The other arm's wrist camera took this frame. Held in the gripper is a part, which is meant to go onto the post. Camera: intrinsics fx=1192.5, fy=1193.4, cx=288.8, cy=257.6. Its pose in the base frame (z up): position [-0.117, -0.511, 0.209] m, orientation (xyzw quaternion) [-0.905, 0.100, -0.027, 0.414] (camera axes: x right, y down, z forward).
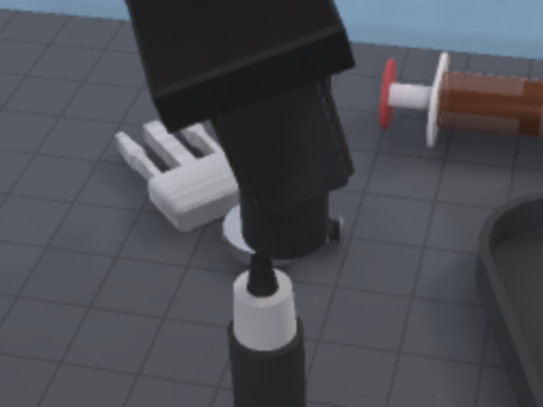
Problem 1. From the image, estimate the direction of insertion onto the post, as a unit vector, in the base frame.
[0.00, 0.00, -1.00]
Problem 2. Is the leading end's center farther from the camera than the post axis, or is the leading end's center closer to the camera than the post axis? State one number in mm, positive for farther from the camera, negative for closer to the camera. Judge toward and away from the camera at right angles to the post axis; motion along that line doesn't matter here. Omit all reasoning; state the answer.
0.3
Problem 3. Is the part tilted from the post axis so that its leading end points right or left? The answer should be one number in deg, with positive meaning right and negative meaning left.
0
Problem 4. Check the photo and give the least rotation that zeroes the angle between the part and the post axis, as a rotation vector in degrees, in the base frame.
[-3, 0, 0]
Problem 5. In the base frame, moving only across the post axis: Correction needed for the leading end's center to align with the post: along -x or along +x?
-x
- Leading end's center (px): (285, 230)
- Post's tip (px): (260, 257)
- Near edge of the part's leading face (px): (287, 260)
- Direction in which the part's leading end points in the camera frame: [0.02, 0.72, 0.69]
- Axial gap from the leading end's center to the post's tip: 6.1 mm
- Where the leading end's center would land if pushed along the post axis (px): (286, 255)
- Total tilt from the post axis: 3°
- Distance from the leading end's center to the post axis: 5.0 mm
